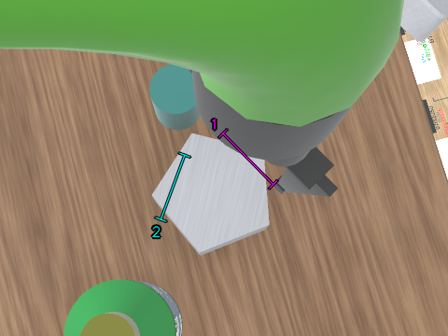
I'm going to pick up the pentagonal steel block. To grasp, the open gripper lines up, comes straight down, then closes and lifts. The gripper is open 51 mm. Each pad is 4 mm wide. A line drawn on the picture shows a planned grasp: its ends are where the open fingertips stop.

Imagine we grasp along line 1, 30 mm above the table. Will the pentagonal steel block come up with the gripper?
No
